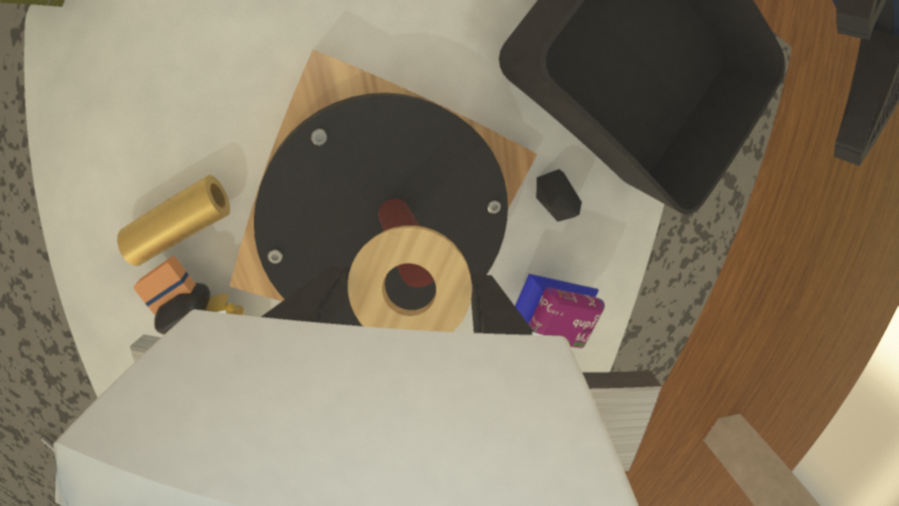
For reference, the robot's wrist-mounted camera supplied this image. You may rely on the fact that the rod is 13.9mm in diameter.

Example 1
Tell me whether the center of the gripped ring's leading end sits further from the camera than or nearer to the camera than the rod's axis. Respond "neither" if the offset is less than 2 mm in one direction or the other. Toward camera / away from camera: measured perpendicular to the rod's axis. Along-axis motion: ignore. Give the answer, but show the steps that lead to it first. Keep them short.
Leading end at (410, 285), rod at (420, 269)
Gap along the axis ≈ 10.0 mm
Pushed straight on, it lands at (404, 269)
Its miss has a component of 6.3 px nearer to the camera
Scale that way ≈ 2.55 px/mm
Offset = 6.3 / 2.55 = 2.5 mm
=> Nearer

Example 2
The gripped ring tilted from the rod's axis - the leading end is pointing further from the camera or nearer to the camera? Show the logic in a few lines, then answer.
Leading end at (410, 285)
10 mm back along its center line: (407, 293)
If it were straight, that would be at (418, 302)
The difference has a component of 10.4 px nearer to the camera
At about 2.8 px/mm, that's 10.4 / 2.8 = 3.7 mm
Its tail end leans asin(3.7 / 10) = 22° that way, so its leading end points further from the camera
=> Further

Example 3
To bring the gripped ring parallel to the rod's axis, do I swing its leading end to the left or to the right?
Left
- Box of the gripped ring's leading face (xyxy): [352, 225, 470, 340]
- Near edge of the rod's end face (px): (413, 252)
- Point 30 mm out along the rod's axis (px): (445, 321)
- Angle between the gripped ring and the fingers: 8°
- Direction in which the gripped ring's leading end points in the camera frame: [0.00, -0.18, 0.98]
